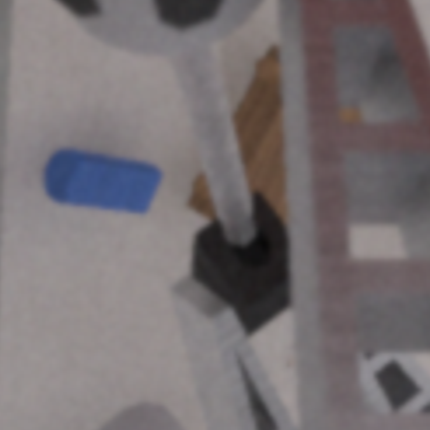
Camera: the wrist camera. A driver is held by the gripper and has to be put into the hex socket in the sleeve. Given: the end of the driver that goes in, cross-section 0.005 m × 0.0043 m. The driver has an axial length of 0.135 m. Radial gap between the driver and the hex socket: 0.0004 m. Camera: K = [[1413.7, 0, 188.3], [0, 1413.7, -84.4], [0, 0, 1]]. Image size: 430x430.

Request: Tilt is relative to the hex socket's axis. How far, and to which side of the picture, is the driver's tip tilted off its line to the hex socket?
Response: 7.9° to the right

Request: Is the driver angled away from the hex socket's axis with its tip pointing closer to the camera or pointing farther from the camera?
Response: farther

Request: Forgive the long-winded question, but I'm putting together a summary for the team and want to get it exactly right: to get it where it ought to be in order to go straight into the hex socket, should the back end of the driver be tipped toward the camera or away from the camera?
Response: Away

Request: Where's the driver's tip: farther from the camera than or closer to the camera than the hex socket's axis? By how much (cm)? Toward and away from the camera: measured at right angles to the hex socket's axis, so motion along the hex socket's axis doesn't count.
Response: farther, 0.20 cm

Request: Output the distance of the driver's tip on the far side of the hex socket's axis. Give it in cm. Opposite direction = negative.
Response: 0.20
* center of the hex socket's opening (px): [252, 247]
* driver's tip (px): [240, 230]
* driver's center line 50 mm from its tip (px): [204, 97]
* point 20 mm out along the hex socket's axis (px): [262, 201]
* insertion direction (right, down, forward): [-0.03, 0.51, 0.86]
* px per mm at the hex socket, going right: 6.8
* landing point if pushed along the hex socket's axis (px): [239, 231]
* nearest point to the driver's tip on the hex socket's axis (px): [252, 246]
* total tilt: 8.2°
